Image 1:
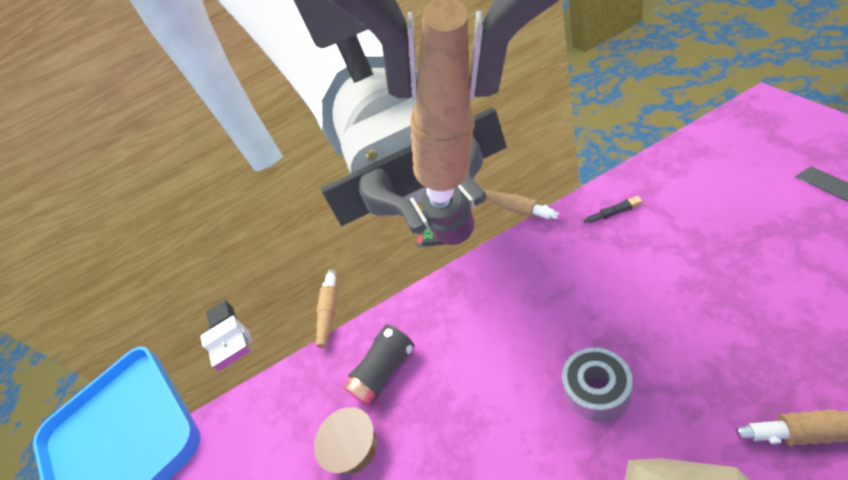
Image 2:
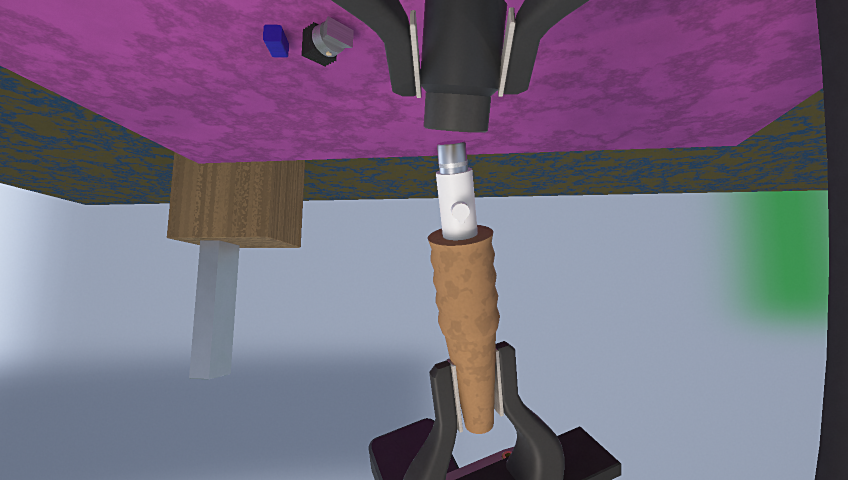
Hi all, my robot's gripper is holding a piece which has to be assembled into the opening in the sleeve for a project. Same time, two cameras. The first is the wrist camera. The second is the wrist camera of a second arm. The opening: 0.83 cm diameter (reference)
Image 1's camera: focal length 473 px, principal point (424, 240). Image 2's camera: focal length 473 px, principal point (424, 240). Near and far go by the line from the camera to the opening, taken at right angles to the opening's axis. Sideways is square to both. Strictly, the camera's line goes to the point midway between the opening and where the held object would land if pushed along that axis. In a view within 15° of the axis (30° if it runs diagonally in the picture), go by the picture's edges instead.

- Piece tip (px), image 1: (439, 199)
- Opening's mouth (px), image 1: (441, 198)
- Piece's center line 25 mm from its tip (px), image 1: (440, 165)
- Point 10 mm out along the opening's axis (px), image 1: (436, 187)
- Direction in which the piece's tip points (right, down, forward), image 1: [0.02, 0.35, 0.94]
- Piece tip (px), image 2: (451, 142)
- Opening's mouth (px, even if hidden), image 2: (455, 129)
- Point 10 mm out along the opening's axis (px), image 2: (452, 170)
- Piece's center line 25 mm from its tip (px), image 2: (460, 236)
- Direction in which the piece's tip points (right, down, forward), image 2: [-0.12, -0.94, -0.31]
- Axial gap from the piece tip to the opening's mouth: 0.0032 m
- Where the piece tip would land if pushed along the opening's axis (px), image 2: (452, 129)
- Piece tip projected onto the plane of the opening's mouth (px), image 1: (441, 202)
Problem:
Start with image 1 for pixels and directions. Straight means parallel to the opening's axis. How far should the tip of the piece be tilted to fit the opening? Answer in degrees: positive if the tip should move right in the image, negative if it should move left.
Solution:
+11°
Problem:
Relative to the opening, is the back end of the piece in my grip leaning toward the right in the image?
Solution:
Yes
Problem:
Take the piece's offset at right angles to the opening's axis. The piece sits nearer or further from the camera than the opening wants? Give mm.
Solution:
Nearer, 1.6 mm.
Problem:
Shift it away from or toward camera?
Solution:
Away
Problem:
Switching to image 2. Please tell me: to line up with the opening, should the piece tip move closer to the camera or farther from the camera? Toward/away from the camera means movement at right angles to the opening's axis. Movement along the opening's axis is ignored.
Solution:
Closer
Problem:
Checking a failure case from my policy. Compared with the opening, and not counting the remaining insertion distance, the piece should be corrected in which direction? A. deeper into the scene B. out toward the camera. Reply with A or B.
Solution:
B
